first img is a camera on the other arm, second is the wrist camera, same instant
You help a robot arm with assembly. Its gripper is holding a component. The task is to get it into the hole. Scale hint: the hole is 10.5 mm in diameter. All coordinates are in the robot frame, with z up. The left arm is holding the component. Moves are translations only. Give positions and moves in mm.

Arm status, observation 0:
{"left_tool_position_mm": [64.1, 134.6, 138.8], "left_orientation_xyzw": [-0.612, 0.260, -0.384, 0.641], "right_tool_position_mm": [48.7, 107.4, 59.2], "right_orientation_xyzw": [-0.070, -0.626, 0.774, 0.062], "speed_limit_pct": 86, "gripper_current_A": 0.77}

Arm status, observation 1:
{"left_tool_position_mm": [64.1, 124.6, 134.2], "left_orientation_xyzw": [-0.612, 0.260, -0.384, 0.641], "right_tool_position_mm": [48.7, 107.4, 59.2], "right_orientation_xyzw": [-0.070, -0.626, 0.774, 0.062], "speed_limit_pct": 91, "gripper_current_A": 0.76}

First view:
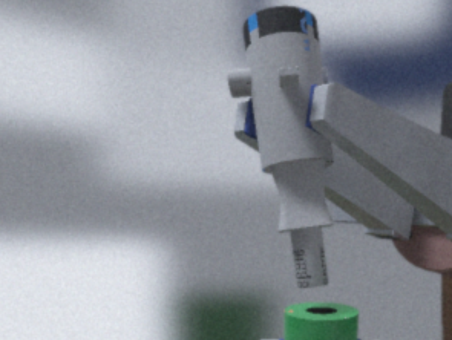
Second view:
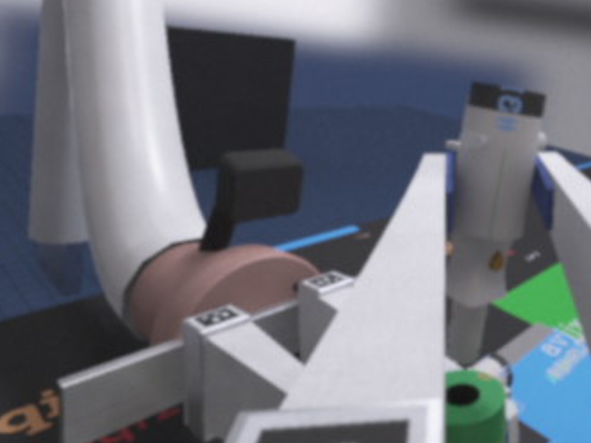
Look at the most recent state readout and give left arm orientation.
[-0.612, 0.260, -0.384, 0.641]

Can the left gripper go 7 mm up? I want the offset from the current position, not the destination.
[0.0, 0.0, 7.0]
